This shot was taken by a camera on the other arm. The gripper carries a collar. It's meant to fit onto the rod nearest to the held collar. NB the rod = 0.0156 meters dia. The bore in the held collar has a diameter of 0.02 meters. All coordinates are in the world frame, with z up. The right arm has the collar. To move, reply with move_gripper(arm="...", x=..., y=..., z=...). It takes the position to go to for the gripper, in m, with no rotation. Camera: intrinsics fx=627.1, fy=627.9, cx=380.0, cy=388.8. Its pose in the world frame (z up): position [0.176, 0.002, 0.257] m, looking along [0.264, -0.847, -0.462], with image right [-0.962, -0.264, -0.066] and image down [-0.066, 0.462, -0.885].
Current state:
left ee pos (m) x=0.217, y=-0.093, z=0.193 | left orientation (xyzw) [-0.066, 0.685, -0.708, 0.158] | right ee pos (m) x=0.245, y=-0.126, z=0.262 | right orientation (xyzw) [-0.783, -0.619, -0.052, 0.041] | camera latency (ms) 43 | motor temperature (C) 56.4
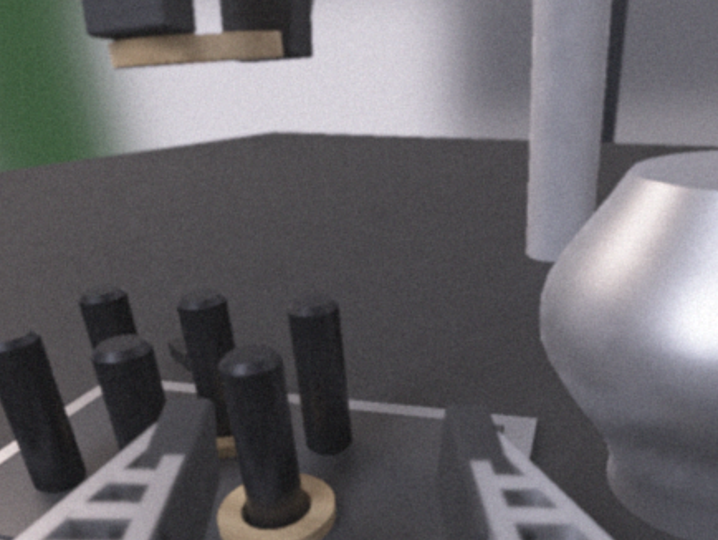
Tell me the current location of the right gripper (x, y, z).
x=0.245, y=-0.126, z=0.262
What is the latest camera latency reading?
43 ms
